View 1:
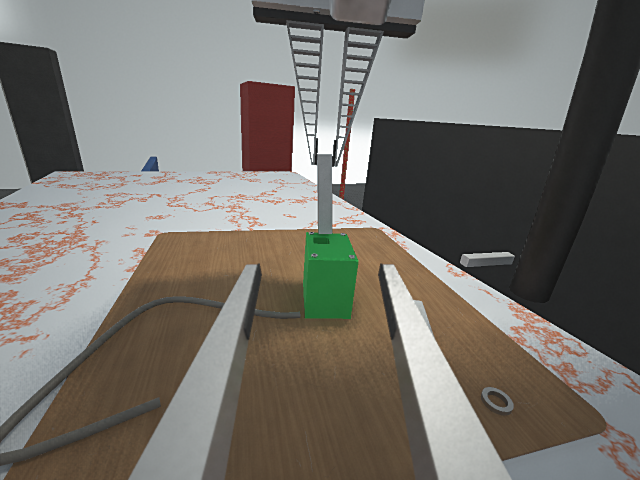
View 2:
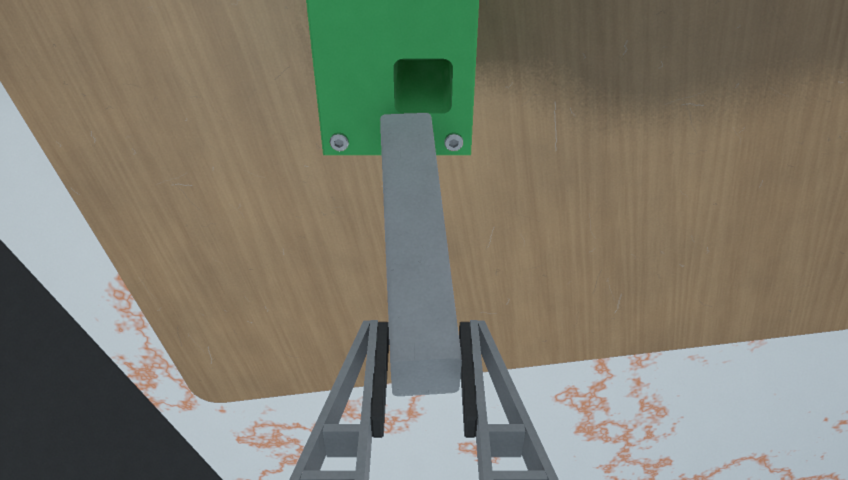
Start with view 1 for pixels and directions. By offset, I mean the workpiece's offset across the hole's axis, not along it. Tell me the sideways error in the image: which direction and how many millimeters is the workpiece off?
Right, 3 mm

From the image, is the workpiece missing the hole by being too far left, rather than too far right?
No

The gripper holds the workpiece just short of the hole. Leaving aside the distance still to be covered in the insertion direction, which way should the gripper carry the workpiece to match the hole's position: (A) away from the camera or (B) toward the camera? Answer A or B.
B

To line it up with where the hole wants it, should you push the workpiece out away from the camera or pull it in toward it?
Pull in

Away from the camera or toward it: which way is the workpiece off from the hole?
away

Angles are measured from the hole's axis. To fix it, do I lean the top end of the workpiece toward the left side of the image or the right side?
Right side

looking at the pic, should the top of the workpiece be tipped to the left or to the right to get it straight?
right

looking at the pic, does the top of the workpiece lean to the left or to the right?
left

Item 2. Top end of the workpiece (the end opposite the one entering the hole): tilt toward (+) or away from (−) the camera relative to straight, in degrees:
-10°
